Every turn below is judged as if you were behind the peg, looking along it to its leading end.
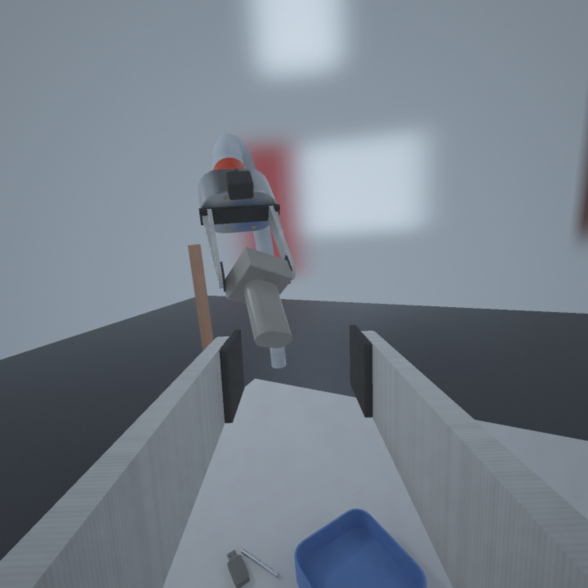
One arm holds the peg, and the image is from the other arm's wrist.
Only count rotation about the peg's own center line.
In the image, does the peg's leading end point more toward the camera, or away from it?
toward
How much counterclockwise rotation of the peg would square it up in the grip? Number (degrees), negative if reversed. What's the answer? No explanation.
-29
